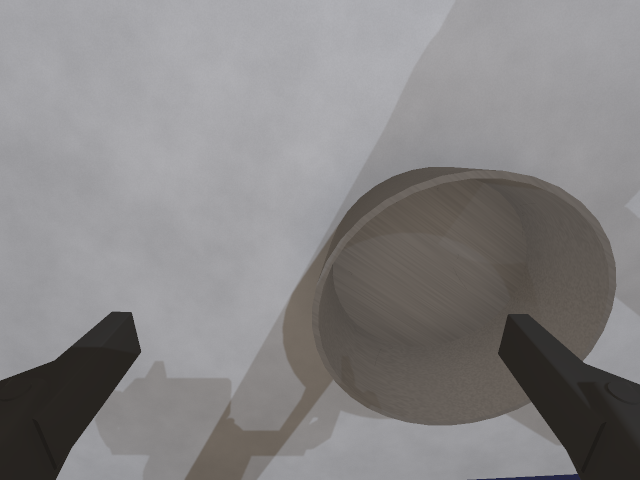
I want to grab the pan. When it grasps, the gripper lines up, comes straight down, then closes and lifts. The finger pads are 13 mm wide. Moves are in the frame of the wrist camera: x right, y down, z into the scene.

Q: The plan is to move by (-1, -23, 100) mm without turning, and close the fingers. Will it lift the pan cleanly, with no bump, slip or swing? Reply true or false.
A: false
